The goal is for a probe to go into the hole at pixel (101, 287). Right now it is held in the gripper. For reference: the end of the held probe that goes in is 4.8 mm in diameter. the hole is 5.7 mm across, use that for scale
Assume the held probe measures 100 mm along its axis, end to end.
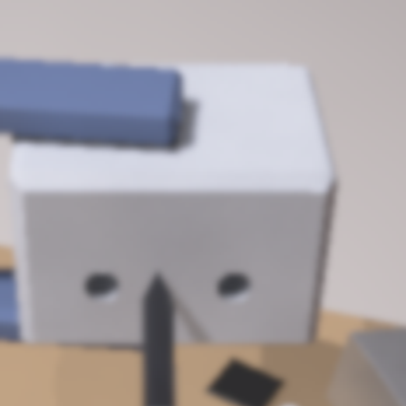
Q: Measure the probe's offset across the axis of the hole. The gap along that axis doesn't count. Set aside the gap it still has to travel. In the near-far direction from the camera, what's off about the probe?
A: It's too near the camera.
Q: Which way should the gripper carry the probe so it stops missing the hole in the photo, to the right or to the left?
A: It should carry it to the left.
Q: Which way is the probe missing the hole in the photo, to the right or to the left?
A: It's missing it to the right.
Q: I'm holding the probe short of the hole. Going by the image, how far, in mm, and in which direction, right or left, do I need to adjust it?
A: 8.8 mm, left
